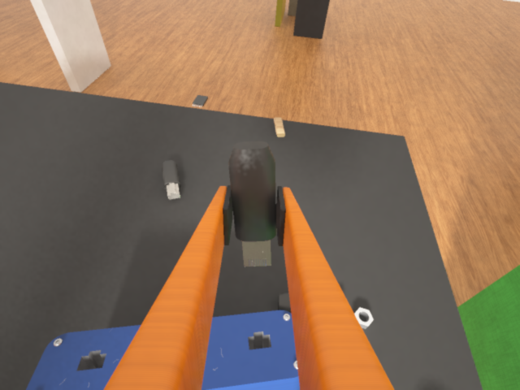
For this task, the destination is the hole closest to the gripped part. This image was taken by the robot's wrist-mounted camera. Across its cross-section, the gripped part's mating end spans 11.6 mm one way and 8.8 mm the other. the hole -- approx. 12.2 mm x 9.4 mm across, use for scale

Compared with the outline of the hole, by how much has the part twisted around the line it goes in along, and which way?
Clockwise, 7°.

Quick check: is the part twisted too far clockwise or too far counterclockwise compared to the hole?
clockwise

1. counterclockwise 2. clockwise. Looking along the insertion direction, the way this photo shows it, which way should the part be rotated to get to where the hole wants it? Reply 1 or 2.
1

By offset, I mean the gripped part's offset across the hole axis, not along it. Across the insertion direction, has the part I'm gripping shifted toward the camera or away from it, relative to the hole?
It has shifted away from the camera.

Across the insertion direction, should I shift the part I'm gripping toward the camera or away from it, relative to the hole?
I should shift it toward the camera.

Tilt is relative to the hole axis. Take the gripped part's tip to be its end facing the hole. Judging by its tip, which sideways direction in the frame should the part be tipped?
Left

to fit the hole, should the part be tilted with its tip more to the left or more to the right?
left

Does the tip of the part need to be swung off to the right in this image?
No.

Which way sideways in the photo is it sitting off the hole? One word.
left

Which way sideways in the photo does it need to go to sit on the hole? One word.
right

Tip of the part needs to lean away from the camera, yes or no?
Yes
